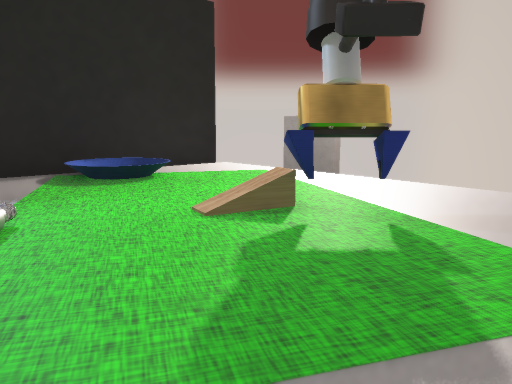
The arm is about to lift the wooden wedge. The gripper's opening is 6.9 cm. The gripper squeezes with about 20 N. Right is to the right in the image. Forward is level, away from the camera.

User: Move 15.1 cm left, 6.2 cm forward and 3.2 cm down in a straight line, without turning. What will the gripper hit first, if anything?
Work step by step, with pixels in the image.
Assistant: Path of the gripper's tip: [346, 179] to [208, 198]
Height above the table: 3.2 cm to 0.1 cm
After 1.6 cm, a finger hits the wooden wedge at [288, 172].
Answer: The wooden wedge
